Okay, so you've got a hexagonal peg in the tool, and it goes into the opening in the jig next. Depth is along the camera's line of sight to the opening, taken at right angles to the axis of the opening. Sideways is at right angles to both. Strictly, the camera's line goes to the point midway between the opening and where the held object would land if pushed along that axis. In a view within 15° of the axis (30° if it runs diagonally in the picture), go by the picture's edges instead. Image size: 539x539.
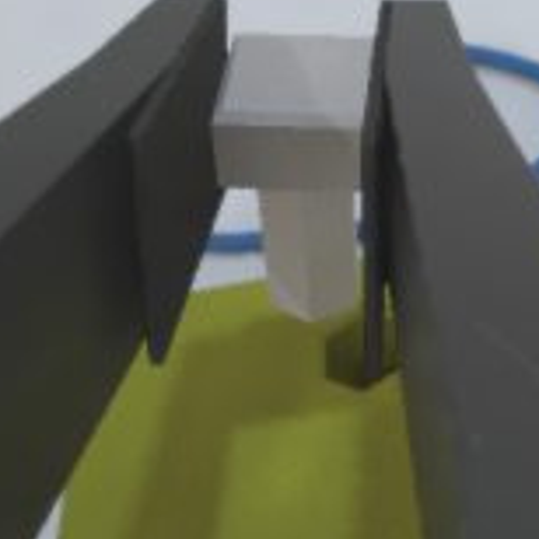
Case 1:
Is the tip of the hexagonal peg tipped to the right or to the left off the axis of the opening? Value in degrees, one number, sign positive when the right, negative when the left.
-21
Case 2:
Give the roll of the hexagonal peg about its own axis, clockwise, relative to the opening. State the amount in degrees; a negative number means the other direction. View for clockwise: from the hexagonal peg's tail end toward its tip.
0
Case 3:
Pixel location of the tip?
x=314, y=290
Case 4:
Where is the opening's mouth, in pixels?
x=364, y=348
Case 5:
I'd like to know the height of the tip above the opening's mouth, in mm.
13
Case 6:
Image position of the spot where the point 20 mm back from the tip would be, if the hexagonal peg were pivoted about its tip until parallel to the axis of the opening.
x=242, y=180
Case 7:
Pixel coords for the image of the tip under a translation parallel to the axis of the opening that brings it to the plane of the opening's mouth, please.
x=356, y=351
